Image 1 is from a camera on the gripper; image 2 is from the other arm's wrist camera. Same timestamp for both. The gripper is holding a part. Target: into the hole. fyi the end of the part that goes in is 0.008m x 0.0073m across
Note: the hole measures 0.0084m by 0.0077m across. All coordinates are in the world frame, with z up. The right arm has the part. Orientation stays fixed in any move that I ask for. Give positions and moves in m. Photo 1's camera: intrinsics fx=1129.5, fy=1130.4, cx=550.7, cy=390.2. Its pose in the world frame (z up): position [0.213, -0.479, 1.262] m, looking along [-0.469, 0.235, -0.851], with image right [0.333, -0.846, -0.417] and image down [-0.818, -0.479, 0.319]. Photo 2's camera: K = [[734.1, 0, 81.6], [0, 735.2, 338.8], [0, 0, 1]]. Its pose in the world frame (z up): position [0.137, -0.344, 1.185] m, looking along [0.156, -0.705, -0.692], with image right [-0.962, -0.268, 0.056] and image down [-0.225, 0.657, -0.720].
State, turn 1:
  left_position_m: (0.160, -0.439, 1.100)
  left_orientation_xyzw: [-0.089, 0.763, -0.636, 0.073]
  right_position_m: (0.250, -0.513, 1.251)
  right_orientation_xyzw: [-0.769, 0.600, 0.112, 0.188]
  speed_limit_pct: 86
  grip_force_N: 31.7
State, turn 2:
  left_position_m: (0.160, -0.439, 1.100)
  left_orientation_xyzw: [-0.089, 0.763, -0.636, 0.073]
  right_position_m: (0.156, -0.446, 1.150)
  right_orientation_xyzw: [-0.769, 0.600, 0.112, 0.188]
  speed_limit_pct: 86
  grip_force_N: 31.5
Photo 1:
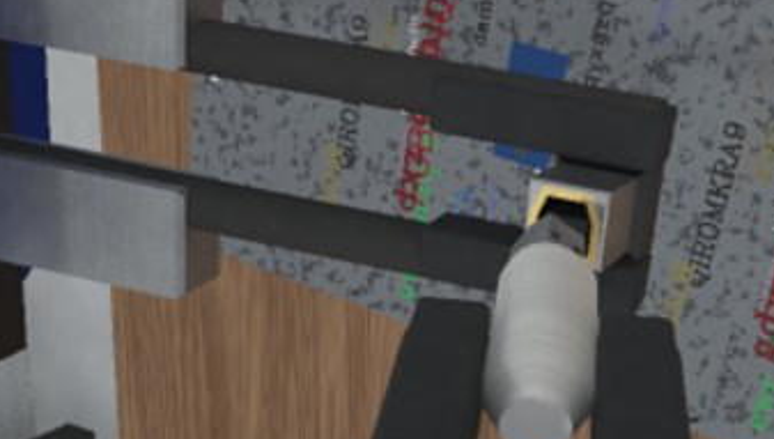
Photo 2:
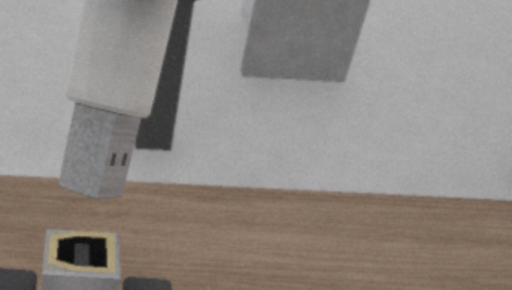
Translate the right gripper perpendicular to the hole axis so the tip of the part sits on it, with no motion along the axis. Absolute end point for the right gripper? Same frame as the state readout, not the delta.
(0.156, -0.444, 1.150)
